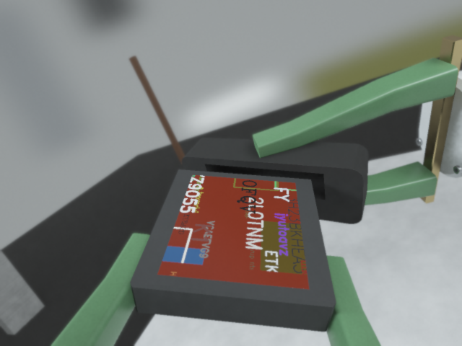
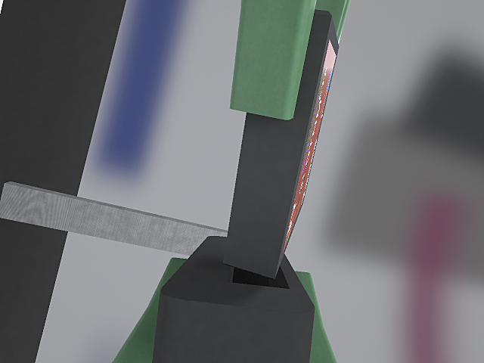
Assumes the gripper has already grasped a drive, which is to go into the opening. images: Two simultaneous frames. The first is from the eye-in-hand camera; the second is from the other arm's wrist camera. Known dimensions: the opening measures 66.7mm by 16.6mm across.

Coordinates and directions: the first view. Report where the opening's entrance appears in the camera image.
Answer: [261, 180]
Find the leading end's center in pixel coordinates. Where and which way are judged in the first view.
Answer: [243, 186]
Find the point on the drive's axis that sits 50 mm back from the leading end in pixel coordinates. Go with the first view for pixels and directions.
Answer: [235, 261]
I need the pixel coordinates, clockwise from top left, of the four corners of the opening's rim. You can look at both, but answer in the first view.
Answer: [204, 163], [323, 173], [325, 199], [211, 186]
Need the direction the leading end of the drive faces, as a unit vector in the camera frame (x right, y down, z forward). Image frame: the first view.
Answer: [0.09, -0.54, 0.83]
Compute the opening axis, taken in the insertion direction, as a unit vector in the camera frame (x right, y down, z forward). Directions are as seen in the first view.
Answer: [0.41, -0.60, 0.69]
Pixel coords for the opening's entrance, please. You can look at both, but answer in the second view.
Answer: [256, 259]
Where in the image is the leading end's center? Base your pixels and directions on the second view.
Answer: [271, 228]
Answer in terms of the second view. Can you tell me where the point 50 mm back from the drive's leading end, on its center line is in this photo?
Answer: [298, 95]
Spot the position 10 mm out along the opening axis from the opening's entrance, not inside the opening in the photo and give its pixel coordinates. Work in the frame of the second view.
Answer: [258, 232]
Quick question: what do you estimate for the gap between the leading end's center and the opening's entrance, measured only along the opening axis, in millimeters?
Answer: 11.2 mm
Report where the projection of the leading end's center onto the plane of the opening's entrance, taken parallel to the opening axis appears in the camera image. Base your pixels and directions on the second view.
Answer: [268, 258]
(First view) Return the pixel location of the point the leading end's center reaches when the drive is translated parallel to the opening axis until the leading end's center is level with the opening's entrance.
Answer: [251, 172]
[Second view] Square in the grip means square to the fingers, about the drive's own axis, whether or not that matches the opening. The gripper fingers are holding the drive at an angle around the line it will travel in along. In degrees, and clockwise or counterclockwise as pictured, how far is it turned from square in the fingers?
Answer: 2 degrees, counterclockwise
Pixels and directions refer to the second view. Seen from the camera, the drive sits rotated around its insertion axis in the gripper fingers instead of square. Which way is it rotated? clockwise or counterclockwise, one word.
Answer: counterclockwise
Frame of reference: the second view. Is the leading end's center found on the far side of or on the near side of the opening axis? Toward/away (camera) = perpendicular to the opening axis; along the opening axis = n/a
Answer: far side
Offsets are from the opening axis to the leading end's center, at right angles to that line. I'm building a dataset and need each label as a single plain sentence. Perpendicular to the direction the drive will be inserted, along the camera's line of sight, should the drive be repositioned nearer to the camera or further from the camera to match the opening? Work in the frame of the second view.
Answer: It should be repositioned nearer to the camera.
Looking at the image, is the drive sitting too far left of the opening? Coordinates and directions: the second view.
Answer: No
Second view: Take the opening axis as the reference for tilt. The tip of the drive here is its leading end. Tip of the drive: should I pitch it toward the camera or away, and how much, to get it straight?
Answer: Toward, 20°
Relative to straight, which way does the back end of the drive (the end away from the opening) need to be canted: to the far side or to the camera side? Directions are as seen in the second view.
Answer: Far side
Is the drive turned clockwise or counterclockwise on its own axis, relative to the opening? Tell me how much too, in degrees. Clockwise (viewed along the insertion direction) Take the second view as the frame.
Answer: clockwise, 13 deg
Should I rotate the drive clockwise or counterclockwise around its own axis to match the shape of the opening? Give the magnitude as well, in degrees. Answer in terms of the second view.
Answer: counterclockwise, 13 deg
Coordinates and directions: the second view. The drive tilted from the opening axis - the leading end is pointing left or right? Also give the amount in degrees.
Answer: left, 5 deg
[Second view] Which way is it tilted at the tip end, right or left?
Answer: left
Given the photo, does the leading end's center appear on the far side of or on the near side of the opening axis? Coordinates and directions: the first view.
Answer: near side
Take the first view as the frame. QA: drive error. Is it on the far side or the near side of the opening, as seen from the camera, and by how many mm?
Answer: Near side, 1.4 mm
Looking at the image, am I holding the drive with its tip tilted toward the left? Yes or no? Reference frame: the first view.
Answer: Yes
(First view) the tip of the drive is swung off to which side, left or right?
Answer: left
